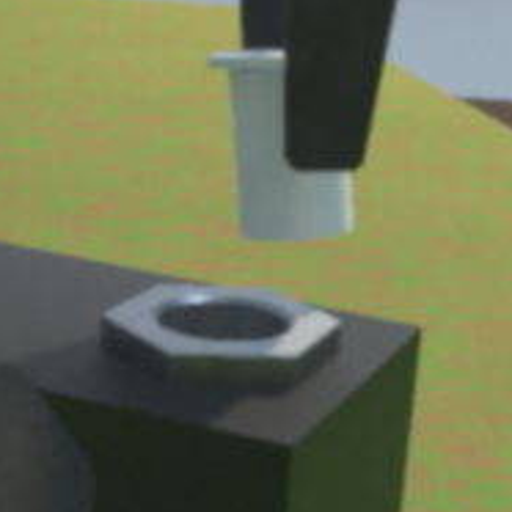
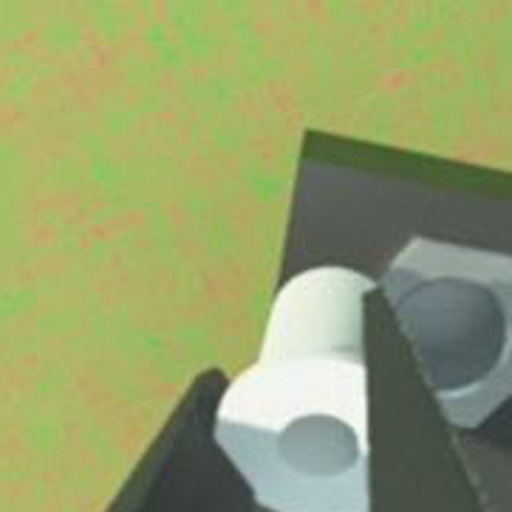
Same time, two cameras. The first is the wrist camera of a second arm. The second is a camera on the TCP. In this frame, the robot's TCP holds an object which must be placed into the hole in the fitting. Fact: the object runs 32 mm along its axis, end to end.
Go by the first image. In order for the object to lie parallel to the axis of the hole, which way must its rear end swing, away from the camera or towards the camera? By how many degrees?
towards, 6°
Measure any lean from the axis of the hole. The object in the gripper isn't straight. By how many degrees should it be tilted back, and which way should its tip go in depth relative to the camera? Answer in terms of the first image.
6°, tip away from the camera
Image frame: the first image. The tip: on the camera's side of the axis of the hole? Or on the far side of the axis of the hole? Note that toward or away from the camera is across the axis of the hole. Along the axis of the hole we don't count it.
far side
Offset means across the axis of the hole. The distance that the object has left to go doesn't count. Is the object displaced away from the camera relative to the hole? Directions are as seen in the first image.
Yes
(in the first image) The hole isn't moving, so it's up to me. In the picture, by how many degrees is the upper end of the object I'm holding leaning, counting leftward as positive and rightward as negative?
8°
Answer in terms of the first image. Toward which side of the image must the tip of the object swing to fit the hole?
Left
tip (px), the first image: (296, 231)
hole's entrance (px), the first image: (224, 317)
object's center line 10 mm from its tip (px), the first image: (293, 175)
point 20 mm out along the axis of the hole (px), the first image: (232, 201)
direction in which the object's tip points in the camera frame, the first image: [0.04, 0.97, 0.22]
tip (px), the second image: (333, 323)
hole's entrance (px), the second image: (447, 340)
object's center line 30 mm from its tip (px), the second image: (320, 437)
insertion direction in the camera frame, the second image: [-0.03, -0.43, 0.90]
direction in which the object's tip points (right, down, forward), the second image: [0.03, -0.57, 0.82]
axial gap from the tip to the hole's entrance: 10.8 mm
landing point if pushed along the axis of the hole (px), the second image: (332, 301)
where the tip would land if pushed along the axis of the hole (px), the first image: (292, 288)
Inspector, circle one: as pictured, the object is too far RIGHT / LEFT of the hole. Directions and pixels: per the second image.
Left
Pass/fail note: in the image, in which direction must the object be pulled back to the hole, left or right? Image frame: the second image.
Right
